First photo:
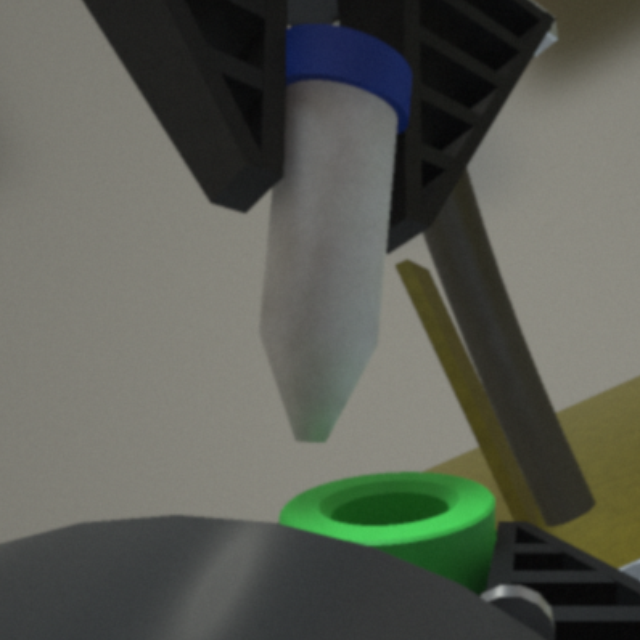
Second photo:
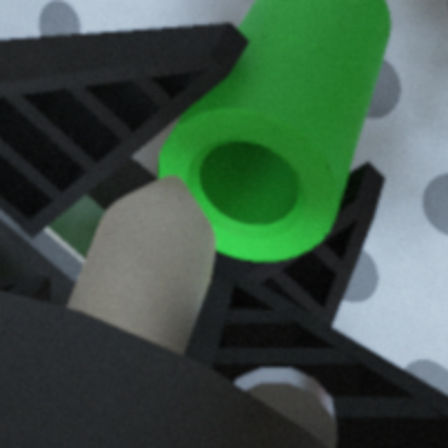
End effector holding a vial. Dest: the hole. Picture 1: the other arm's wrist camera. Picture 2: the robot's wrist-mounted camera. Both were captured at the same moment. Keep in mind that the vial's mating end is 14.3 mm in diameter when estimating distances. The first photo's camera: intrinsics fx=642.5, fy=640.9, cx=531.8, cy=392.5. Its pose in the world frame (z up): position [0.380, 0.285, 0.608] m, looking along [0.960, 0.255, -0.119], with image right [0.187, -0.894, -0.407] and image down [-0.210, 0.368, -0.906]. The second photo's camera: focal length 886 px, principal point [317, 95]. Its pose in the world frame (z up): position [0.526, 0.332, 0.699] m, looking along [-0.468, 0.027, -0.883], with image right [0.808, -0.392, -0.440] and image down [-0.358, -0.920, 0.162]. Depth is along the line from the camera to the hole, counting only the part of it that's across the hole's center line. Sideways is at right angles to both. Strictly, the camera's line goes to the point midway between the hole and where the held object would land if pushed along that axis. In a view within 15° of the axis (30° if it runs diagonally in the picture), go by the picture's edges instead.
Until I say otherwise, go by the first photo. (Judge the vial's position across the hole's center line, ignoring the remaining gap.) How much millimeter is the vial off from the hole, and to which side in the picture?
9 mm to the left
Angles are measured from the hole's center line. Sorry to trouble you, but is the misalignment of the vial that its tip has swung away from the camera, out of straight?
No
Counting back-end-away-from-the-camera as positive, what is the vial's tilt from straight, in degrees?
11 degrees
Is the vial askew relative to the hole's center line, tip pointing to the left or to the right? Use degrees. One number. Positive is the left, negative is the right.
7
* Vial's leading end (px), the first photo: [310, 441]
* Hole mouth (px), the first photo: [390, 500]
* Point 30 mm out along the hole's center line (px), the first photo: [381, 263]
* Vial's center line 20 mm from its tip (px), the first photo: [324, 283]
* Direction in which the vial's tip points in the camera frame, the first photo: [-0.07, 1.00, -0.06]
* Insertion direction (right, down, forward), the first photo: [0.00, 0.99, 0.17]
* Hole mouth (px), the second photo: [245, 190]
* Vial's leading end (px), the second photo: [172, 186]
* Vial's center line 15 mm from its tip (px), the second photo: [154, 251]
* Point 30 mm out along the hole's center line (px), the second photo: [174, 344]
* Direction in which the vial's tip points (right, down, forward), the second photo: [0.00, -0.42, 0.91]
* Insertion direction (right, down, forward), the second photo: [0.20, -0.50, 0.84]
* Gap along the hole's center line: 0.8 cm
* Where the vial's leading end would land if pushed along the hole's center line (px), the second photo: [192, 152]
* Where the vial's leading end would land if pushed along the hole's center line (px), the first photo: [314, 505]
